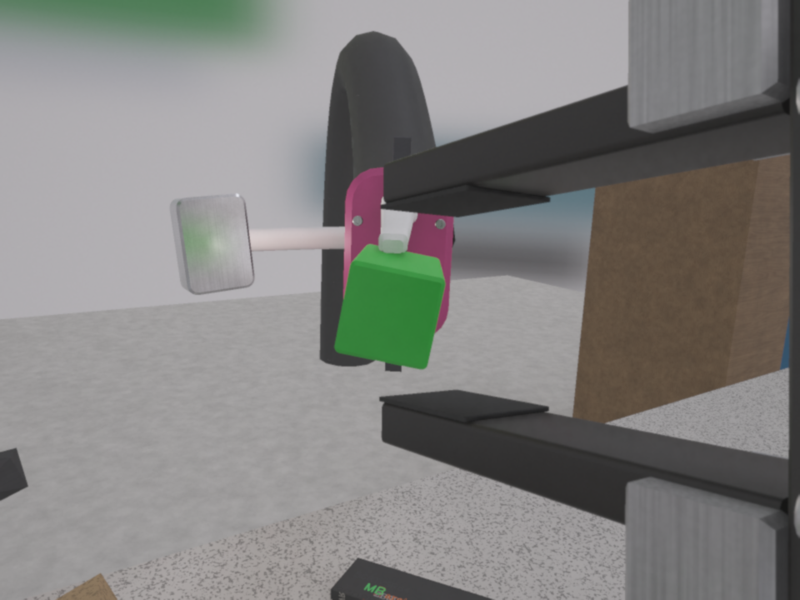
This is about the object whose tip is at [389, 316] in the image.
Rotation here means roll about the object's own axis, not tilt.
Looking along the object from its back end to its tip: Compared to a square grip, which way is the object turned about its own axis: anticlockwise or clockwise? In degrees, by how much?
9° anticlockwise
